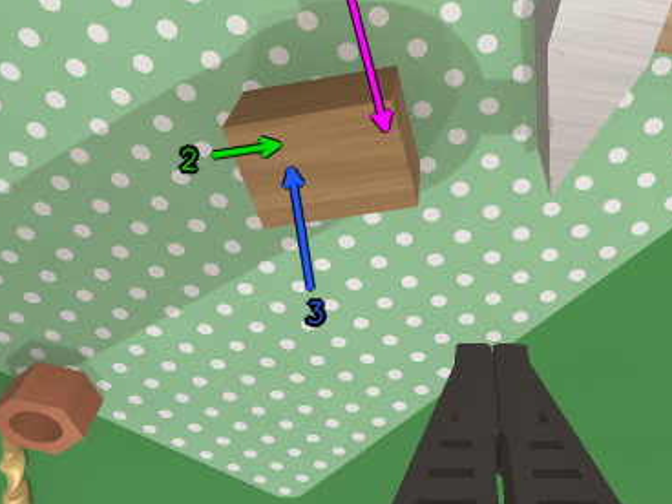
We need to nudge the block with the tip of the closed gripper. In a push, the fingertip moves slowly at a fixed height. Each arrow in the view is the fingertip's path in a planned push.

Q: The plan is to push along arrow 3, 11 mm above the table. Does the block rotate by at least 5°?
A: Yes
